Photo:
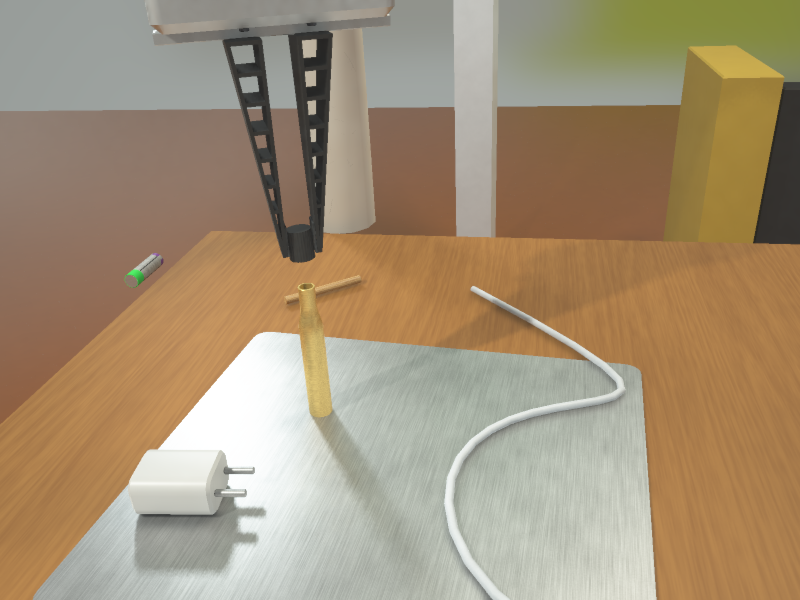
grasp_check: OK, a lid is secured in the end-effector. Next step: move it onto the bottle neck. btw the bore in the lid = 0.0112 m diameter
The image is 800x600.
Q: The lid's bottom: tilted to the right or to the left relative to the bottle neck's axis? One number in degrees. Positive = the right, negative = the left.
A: +2
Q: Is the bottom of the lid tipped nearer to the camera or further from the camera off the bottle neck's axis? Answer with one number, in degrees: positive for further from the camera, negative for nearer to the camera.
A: -2
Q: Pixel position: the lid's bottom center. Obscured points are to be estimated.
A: (302, 257)
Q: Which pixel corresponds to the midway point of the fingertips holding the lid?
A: (301, 251)
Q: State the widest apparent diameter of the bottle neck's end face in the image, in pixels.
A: 17 px
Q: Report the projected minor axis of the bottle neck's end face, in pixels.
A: 7 px
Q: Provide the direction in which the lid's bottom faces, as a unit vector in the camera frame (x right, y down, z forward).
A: [0.09, 0.90, 0.43]
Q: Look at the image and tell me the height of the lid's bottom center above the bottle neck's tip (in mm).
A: 19.5 mm
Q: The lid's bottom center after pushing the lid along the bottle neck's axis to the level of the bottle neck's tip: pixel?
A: (306, 286)
